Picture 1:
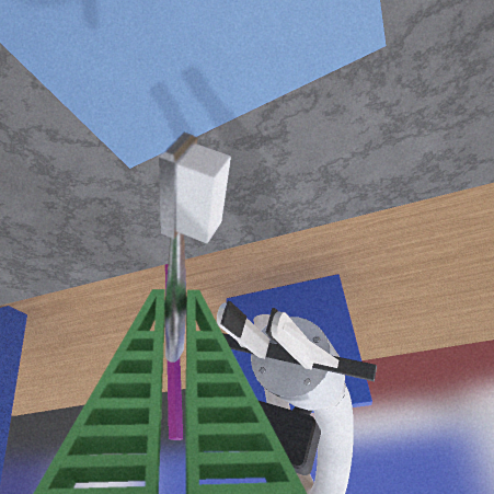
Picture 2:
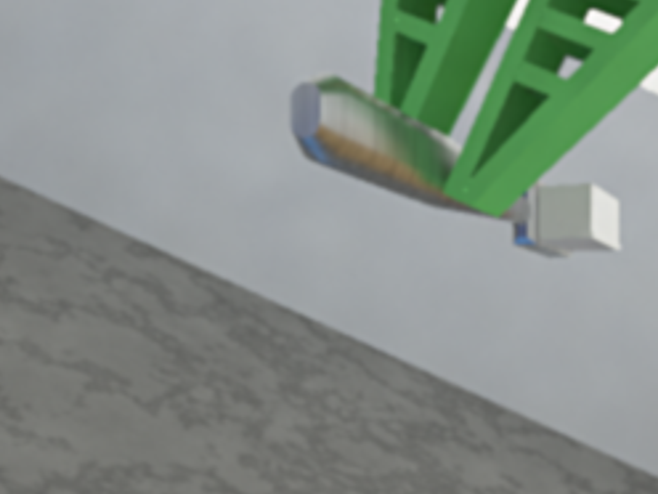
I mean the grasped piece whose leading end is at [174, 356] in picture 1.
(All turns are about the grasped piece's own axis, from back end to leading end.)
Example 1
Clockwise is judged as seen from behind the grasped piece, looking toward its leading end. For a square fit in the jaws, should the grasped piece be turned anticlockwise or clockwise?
Anticlockwise
